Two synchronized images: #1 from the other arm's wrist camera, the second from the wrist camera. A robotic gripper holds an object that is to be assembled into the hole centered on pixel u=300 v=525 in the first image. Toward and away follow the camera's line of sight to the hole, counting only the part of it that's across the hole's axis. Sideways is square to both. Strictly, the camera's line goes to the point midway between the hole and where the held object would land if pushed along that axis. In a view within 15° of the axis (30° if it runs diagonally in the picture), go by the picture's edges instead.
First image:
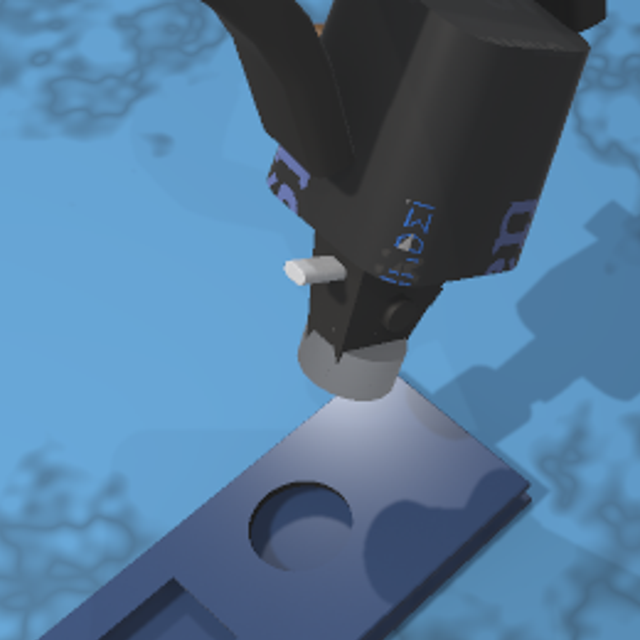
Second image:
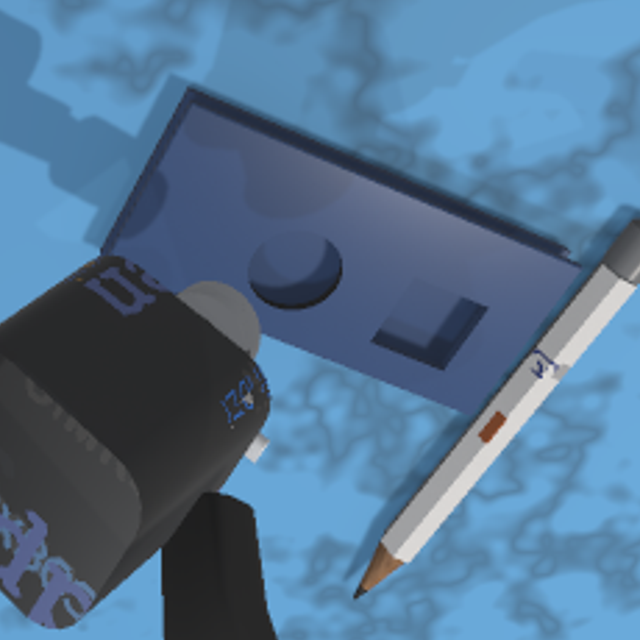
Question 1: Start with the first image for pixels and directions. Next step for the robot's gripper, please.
Swing the object's rear end 31° left and 13° toward the camera, pivoting on its tip. Shift the object 19.0 mm left and 11.8 mm toward the camera. Then push it straight in.
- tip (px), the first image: (345, 371)
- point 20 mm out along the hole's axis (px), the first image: (278, 477)
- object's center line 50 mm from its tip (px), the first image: (429, 133)
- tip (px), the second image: (217, 326)
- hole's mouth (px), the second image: (295, 271)
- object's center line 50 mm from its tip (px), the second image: (95, 422)
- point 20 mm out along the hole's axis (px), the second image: (312, 325)
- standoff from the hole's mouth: 29.4 mm
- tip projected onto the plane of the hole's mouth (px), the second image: (202, 245)
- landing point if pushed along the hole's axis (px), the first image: (369, 451)
